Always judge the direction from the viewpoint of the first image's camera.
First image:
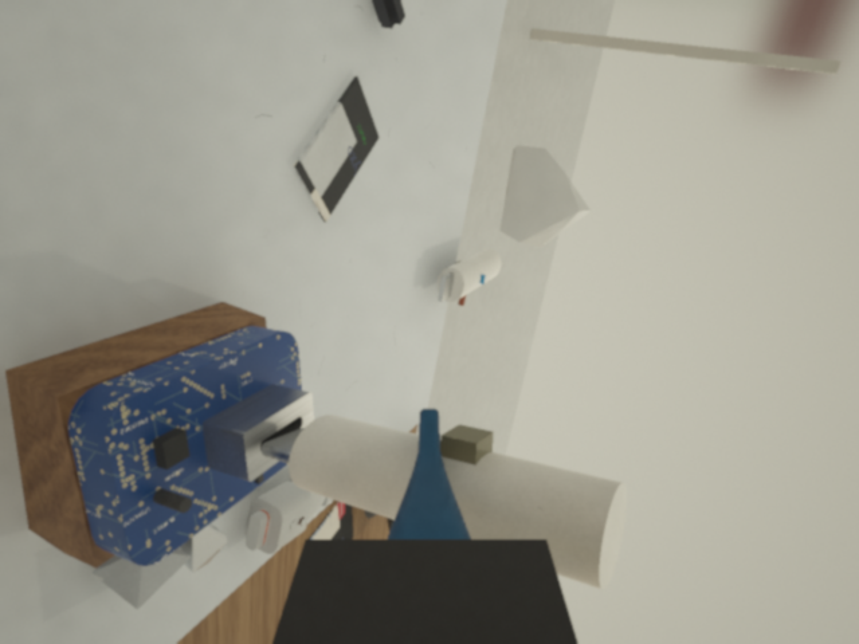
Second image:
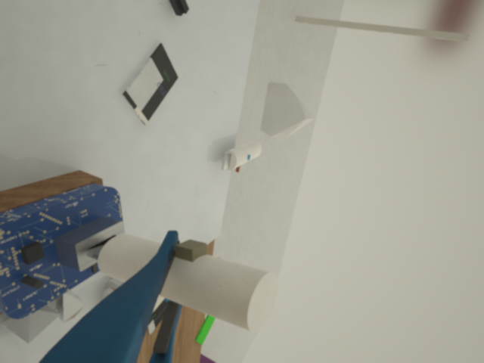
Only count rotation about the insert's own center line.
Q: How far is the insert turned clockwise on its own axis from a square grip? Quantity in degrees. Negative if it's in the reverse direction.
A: 8
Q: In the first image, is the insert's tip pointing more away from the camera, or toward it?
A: away
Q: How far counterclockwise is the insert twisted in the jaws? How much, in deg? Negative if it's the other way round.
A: -8
